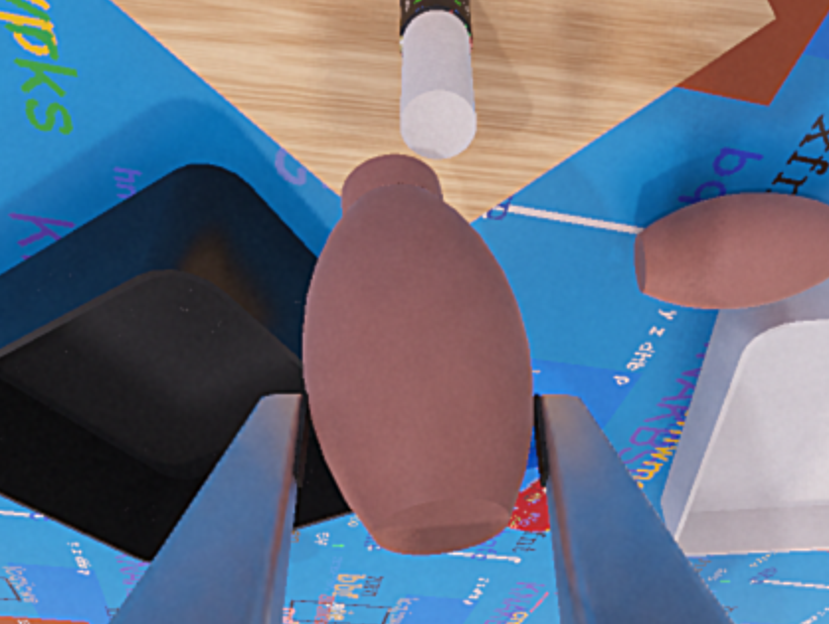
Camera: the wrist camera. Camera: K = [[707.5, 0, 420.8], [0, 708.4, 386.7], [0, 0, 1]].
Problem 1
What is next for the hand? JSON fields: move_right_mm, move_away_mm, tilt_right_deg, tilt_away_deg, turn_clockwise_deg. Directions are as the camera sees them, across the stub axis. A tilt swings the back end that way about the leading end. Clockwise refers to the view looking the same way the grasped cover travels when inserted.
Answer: {"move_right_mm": 9.3, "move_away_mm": -8.6, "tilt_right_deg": -7, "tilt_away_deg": -4, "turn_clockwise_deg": 0}
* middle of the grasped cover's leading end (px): [391, 194]
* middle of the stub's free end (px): [438, 126]
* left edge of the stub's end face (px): [400, 125]
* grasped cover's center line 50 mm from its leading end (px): [422, 403]
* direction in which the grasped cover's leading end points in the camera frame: [-0.13, -0.82, 0.56]
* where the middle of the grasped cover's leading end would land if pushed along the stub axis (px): [392, 162]
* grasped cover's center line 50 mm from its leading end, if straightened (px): [382, 392]
